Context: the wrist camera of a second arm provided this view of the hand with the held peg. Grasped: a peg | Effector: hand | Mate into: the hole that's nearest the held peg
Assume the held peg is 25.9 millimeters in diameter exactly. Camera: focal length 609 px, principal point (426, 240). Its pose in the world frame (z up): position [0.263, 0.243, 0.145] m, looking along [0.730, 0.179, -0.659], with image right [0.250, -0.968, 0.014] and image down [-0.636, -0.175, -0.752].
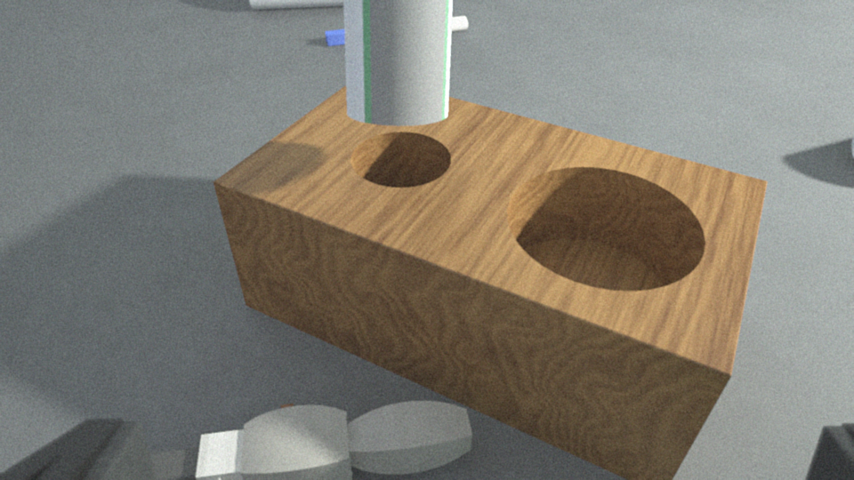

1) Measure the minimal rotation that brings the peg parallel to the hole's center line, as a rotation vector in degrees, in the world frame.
[3, -16, 0]

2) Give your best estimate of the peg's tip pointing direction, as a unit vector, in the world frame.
[-0.27, -0.06, -0.96]

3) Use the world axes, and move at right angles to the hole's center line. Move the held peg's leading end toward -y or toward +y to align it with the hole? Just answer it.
+y

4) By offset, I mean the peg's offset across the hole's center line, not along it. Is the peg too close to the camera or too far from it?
Too close

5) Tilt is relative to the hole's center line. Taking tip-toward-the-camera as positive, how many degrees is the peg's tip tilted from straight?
16 degrees
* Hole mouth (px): (401, 158)
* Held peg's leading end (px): (397, 113)
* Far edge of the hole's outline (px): (400, 131)
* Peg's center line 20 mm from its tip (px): (397, 31)
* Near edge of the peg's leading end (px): (397, 125)
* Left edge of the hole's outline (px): (351, 158)
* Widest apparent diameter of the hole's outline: 100 px
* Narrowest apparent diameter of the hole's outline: 56 px
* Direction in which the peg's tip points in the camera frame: [-0.02, 0.91, 0.42]
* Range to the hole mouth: 17.4 cm
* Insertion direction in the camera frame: [-0.01, 0.75, 0.66]
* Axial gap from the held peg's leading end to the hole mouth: 17.2 mm
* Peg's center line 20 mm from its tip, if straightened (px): (396, 38)
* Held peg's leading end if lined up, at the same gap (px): (400, 103)
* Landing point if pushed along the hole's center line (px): (398, 168)
